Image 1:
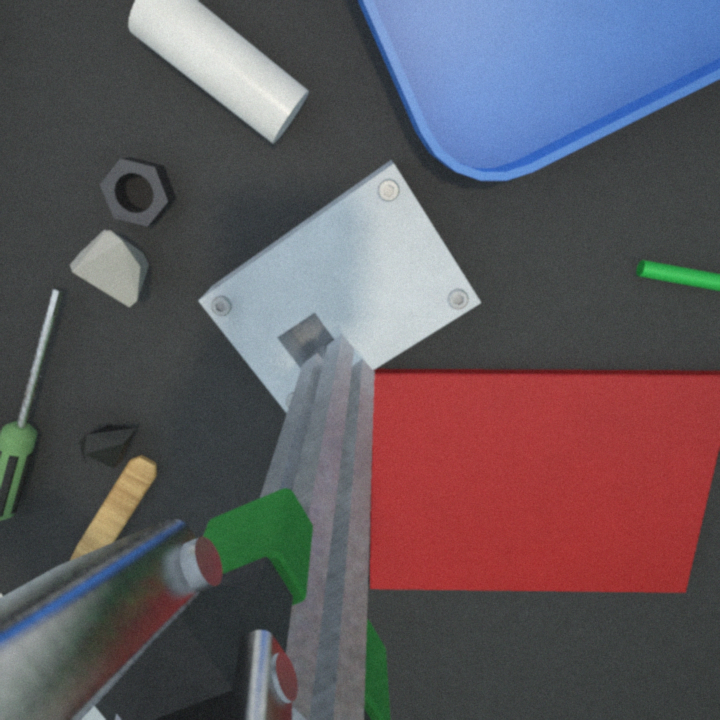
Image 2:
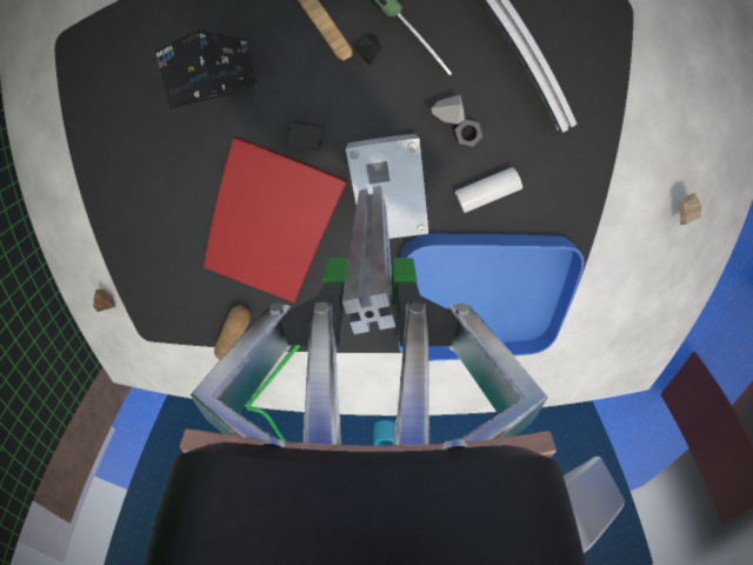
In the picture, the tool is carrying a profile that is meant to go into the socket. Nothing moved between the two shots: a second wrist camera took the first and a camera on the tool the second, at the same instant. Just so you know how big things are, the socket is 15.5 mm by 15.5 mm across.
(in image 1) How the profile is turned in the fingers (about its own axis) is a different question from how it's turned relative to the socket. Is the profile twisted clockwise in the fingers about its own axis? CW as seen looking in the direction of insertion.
no

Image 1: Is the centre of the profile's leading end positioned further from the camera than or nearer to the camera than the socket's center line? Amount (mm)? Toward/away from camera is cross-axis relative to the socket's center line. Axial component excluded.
3 mm nearer

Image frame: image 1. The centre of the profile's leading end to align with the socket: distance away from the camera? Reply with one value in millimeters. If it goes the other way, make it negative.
3

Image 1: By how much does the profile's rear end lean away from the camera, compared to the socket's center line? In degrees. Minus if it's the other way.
1.0

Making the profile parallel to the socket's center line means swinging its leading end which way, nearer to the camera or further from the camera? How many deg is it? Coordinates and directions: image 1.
1.0 degrees further

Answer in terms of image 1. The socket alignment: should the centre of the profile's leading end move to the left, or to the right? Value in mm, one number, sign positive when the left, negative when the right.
10

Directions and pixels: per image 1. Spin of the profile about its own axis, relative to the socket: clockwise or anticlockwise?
anticlockwise

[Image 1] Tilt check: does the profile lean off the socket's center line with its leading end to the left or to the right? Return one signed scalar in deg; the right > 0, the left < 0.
1.3

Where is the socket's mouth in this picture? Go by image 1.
[309, 343]

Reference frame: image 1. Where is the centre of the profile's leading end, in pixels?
[338, 367]

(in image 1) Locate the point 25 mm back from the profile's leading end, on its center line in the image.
[332, 403]

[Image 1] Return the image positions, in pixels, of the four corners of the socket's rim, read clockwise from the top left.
[276, 337], [314, 312], [341, 349], [304, 373]

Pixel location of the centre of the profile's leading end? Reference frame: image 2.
[372, 198]

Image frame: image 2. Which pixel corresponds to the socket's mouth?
[377, 172]

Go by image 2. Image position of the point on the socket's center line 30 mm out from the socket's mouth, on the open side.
[378, 185]

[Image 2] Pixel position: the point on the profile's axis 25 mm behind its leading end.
[372, 211]

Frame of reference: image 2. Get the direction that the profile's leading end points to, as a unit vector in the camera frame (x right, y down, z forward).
[0.00, -0.55, 0.84]

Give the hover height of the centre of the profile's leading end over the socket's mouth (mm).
26

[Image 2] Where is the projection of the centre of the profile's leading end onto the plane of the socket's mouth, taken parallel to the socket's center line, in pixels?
[373, 186]

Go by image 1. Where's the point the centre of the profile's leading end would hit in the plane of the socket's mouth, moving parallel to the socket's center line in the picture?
[341, 339]

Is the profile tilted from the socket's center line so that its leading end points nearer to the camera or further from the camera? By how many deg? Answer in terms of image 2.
1.6 degrees further

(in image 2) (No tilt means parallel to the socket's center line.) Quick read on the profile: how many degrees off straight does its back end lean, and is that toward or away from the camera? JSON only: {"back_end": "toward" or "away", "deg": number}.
{"back_end": "toward", "deg": 1.6}
